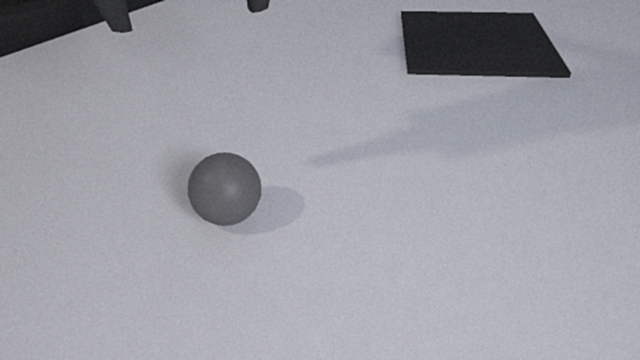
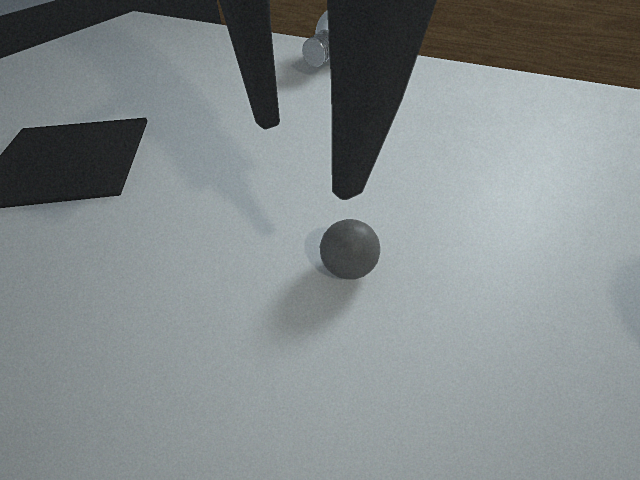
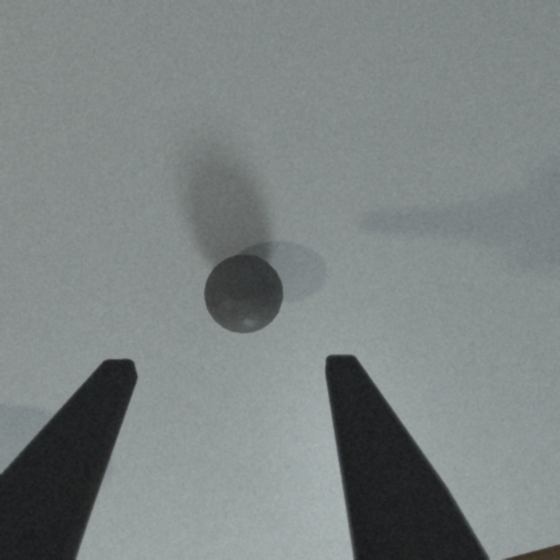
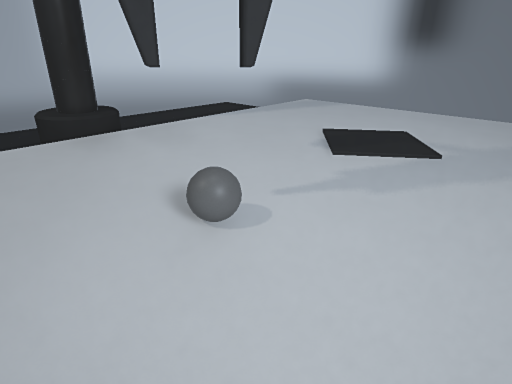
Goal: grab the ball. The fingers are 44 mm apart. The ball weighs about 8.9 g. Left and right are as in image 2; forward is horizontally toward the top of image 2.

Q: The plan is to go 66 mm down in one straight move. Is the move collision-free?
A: Yes.
